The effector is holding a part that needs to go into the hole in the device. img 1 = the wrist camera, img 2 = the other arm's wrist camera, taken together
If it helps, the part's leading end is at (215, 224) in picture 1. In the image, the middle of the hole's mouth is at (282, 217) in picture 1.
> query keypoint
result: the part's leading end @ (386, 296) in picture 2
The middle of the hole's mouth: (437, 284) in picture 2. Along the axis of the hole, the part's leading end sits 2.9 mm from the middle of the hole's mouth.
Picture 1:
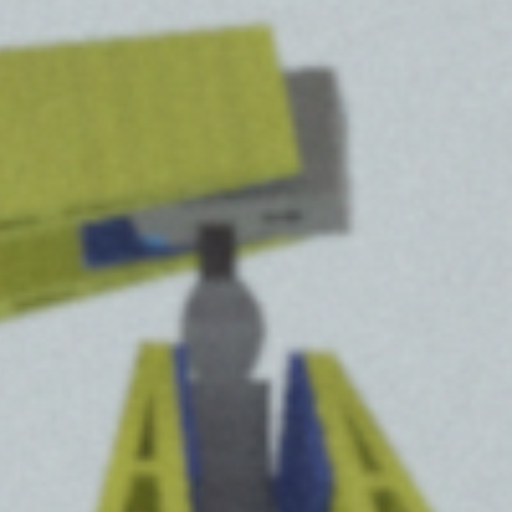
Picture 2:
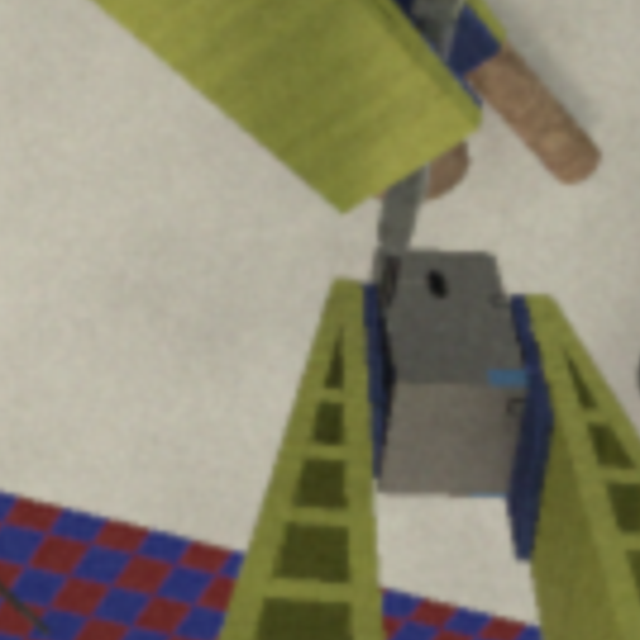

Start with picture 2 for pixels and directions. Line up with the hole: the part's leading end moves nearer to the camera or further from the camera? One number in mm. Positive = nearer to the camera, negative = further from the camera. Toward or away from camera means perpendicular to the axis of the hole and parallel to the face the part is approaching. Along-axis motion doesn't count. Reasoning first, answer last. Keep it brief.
Picture 2: leading end at (386, 296), hole at (437, 284)
Picture 1: leading end at (215, 224), hole at (282, 217)
Let g be the gap along the axis, d the offset away from picture 2's camera, and s the offset to the right in picture 2
s ≈ -5.4 mm
In picture 2 it looks -2.2 mm out along the axis: 0.82 g + 0.57 d + 0.01 s = -2.2
In picture 1 it looks -7.7 mm across the axis (right is positive): 1.0 d - 0.07 s = -7.7
Solving: g = 3.0 mm, d = -8.1 mm
Final answer: -8.1
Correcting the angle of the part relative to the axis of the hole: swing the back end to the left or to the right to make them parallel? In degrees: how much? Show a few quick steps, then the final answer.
Leading end at (386, 296)
30 mm back along its center line: (431, 53)
If it were straight, that would be at (421, 57)
The difference has a component of 8.8 px to the right
At about 9.89 px/mm, that's 8.8 / 9.89 = 0.9 mm
Its back end leans asin(0.9 / 30) = 2° that way, so its leading end points to the left
Final answer: 2 deg left
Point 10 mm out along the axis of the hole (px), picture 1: (284, 298)
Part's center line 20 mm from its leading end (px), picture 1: (224, 397)
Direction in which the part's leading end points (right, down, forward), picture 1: [-0.02, -0.94, 0.35]
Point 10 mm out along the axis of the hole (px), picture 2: (449, 212)
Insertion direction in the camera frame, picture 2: [-0.09, 0.86, 0.50]
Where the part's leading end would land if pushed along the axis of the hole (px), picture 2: (383, 317)
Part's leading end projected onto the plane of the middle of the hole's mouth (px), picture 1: (215, 200)
